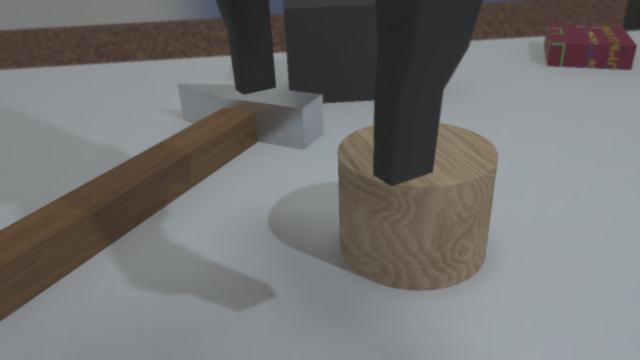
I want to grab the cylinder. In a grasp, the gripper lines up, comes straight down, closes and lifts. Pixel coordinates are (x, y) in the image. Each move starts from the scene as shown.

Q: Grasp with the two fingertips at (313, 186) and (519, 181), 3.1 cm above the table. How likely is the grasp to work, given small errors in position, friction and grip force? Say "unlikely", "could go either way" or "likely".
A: likely

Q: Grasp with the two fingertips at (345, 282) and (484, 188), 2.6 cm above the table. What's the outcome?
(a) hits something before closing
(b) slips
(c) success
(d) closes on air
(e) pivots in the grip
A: a

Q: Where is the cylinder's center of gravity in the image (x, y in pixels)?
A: (413, 199)
